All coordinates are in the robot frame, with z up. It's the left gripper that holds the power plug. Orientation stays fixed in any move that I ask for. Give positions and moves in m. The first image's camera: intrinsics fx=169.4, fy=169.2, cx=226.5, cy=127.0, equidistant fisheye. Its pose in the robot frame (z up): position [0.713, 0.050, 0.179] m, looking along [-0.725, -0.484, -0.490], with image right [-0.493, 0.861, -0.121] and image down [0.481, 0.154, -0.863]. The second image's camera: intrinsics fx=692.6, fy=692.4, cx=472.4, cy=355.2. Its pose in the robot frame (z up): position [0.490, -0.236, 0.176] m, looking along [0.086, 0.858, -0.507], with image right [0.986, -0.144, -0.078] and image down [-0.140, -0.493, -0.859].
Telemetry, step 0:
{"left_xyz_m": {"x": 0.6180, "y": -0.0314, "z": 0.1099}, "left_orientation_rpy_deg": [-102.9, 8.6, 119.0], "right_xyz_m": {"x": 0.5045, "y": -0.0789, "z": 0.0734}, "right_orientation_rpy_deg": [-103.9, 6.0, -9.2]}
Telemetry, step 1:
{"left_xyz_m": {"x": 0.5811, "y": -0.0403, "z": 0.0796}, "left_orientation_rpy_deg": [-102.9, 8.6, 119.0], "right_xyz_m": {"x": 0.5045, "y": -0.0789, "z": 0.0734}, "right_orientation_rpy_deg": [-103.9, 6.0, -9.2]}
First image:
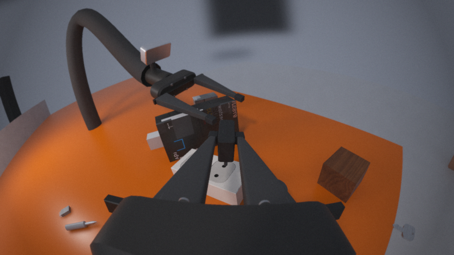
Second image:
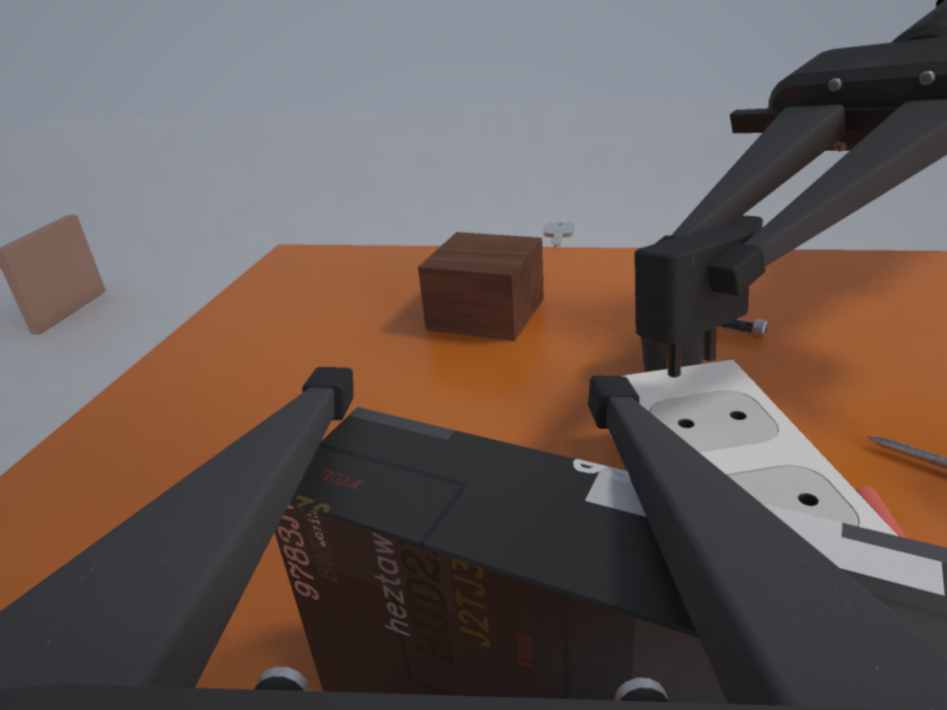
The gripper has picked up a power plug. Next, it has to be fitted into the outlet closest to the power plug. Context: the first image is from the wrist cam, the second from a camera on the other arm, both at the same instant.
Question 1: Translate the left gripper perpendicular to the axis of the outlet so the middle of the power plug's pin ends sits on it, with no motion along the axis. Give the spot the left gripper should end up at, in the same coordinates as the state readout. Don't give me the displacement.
{"x": 0.5866, "y": -0.0479, "z": 0.0796}
